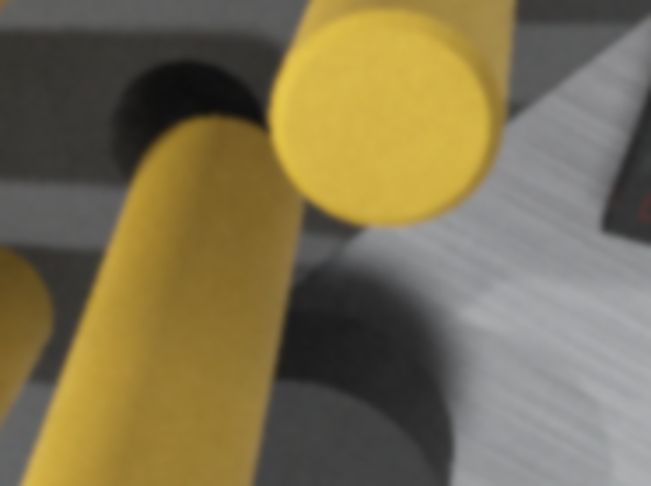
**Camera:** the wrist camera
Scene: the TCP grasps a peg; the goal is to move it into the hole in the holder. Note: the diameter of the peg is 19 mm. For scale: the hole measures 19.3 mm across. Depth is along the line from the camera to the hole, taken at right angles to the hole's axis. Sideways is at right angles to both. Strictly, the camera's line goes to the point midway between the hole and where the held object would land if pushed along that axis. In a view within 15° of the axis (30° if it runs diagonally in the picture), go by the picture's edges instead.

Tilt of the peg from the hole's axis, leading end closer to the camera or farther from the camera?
closer
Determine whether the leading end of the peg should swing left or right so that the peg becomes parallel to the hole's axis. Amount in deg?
4 degrees right
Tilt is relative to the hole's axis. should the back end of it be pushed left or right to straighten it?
left
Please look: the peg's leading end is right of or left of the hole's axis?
right
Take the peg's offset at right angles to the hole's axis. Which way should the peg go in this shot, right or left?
It should go left.
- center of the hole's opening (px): [189, 137]
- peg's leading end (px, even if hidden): [220, 190]
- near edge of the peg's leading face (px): [249, 130]
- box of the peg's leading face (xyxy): [148, 123, 293, 255]
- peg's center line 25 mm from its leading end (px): [191, 294]
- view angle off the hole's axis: 21 degrees
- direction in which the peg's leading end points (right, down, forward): [0.22, -0.44, 0.87]
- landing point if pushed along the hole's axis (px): [235, 156]
